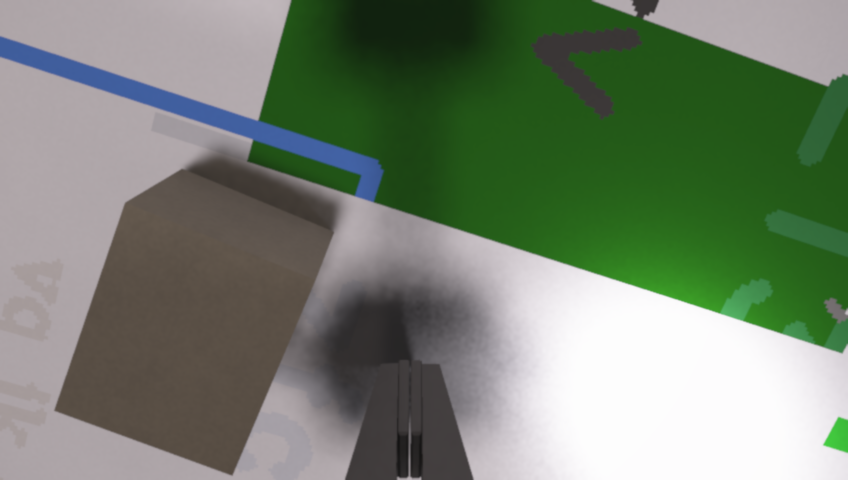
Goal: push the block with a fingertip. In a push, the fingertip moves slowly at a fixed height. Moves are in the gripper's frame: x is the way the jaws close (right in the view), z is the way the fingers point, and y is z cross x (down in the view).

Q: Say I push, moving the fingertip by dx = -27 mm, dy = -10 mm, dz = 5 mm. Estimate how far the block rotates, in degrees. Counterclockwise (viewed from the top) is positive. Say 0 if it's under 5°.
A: 0
